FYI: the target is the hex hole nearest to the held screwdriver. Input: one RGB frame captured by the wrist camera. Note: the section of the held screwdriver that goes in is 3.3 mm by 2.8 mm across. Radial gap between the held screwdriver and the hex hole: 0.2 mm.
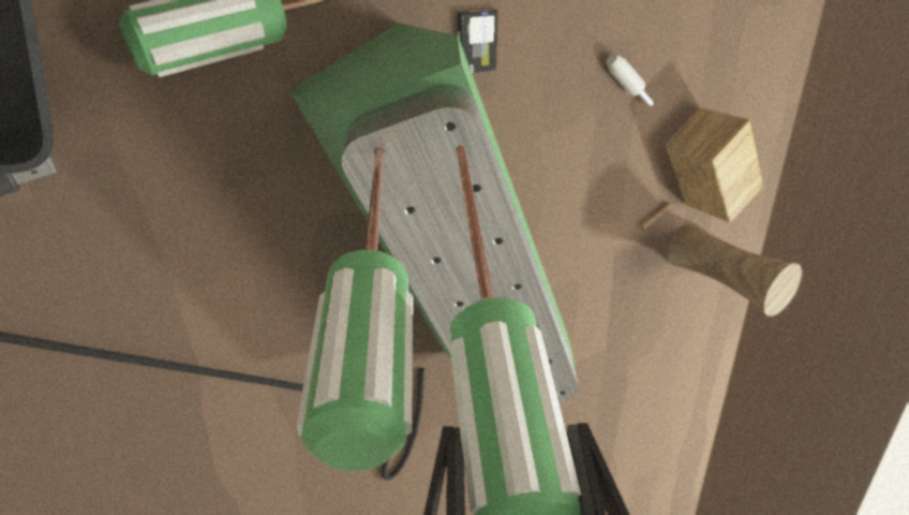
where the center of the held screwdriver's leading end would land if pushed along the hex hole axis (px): [457, 130]
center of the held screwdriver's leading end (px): [459, 148]
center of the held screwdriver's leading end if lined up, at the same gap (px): [452, 144]
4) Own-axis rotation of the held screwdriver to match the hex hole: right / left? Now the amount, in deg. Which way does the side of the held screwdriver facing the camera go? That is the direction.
Hard to tell from this view: somewhere between 24 degrees left and 4 degrees right. I'd look again from closer, or from another side.
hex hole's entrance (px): [450, 126]
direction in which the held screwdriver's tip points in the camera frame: [-0.11, -0.75, 0.65]
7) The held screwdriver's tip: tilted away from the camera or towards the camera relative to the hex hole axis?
towards
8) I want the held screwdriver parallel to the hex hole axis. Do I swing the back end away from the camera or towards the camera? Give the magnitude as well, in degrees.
9 degrees towards
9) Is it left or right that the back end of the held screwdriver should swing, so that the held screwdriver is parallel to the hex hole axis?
left
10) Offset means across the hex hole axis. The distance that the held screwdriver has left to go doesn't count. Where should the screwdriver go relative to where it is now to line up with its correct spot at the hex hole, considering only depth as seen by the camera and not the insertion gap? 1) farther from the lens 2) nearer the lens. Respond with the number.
2
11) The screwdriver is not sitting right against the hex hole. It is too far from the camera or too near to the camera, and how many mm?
Too far from the camera, by 1.7 mm.
